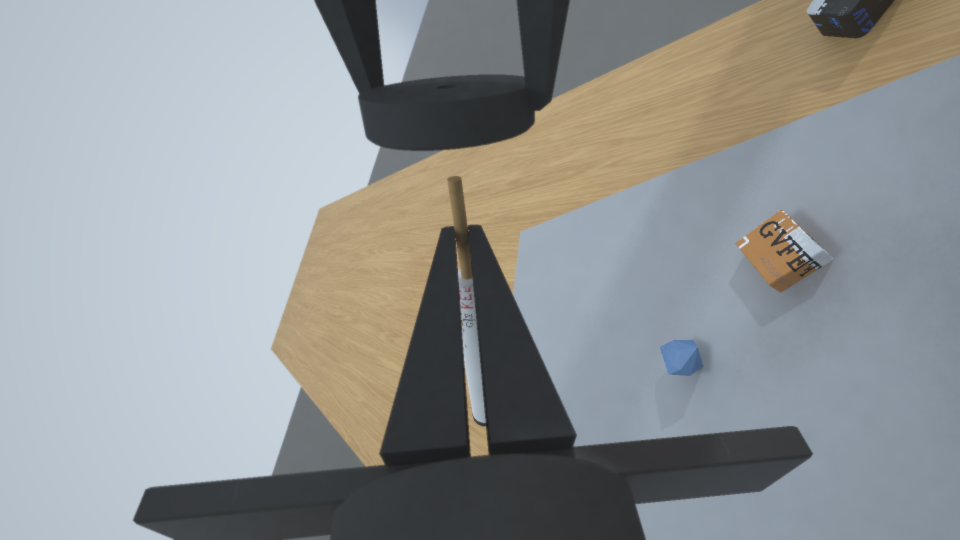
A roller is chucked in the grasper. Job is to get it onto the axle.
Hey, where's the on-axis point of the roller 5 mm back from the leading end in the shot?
[448, 107]

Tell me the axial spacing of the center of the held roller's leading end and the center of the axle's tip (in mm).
17.9 mm

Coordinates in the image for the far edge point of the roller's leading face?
[448, 112]

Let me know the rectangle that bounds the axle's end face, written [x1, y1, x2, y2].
[447, 175, 461, 181]

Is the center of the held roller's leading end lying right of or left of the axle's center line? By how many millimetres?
right, 0.9 mm

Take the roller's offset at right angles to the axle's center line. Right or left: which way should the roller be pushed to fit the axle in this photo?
It should be pushed to the left.

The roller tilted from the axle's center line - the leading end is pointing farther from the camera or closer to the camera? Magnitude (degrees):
closer, 3.0°

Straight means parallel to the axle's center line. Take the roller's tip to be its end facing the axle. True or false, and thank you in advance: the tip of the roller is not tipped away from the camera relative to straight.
True

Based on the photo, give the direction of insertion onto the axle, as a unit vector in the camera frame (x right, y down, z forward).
[0.10, 0.83, 0.55]

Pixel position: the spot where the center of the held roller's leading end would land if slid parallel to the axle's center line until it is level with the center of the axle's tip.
[459, 195]

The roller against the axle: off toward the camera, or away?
toward the camera

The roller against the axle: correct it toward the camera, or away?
away

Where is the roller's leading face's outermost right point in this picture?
[533, 120]

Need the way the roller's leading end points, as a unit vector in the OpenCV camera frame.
[0.07, 0.86, 0.51]

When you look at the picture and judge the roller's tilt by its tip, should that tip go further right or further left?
The tip should go further right.

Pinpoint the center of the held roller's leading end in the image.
[450, 128]
